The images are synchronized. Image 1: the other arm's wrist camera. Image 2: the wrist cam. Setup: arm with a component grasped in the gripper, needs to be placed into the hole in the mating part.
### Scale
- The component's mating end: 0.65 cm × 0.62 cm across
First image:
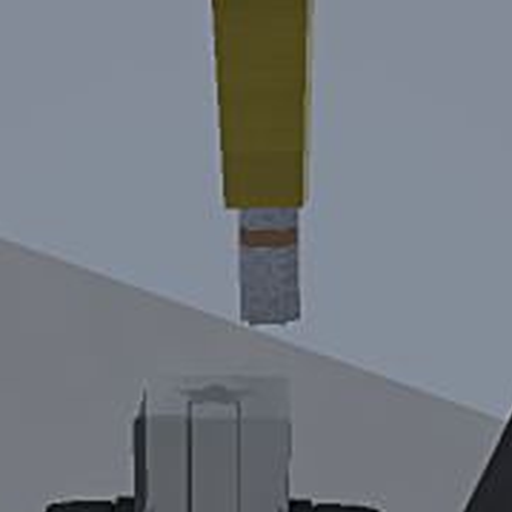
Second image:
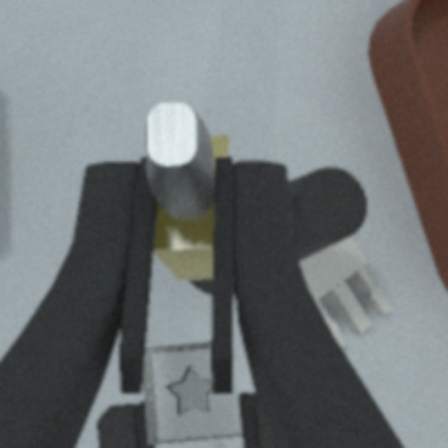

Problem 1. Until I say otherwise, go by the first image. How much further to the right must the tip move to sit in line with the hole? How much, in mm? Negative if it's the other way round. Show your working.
Tip at [269, 321], hole at [214, 395]
Gap along the axis ≈ 2.5 mm
Pushed straight in, it lands at [269, 343]
Its miss has a component of 53.7 px to the right
Scale that way ≈ 9.71 px/mm
Offset = 53.7 / 9.71 = 5.5 mm
So: -5.5
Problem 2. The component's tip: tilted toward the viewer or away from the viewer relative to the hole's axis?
toward
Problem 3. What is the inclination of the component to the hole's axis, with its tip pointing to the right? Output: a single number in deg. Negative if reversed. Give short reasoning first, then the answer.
Tip at [269, 321]
30 mm back along its center line: [265, 37]
If it were straight, that would be at [272, 37]
The difference has a component of 7.2 px to the left
At about 9.68 px/mm, that's 7.2 / 9.68 = 0.7 mm
Its back end leans asin(0.7 / 30) = 1° that way, so its tip points to the right
So: 1
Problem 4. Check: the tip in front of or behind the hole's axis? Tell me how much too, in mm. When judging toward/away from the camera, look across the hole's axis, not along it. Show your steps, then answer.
Tip at [269, 321], hole at [214, 395]
Gap along the axis ≈ 2.5 mm
Pushed straight in, it lands at [269, 343]
Its miss has a component of 51.7 px away from the viewer
Scale that way ≈ 2.53 px/mm
Offset = 51.7 / 2.53 = 20.4 mm
So: 20.4 mm behind
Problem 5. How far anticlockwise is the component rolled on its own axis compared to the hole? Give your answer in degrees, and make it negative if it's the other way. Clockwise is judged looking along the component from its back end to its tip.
-4
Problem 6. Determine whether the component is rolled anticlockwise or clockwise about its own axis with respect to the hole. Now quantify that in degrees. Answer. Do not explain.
4 deg clockwise
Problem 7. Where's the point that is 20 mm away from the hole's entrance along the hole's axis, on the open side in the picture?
[215, 190]
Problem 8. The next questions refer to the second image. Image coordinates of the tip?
[210, 257]
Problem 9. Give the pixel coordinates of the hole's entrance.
[190, 391]
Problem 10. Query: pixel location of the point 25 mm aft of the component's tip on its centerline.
[199, 221]
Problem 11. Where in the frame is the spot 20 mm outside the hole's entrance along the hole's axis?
[184, 390]
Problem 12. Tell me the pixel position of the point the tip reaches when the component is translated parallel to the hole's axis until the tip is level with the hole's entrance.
[210, 258]
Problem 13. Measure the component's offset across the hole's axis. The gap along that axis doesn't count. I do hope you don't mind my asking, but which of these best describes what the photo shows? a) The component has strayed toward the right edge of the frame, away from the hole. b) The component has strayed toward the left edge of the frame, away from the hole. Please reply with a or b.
a
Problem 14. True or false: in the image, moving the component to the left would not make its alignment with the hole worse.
True
